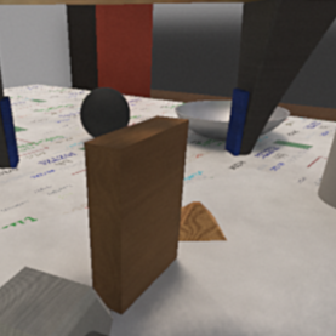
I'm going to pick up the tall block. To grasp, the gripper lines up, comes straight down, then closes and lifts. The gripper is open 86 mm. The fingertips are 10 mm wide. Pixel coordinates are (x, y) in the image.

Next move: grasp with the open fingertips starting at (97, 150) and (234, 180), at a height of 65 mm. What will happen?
It's held firmly, and lifts cleanly.
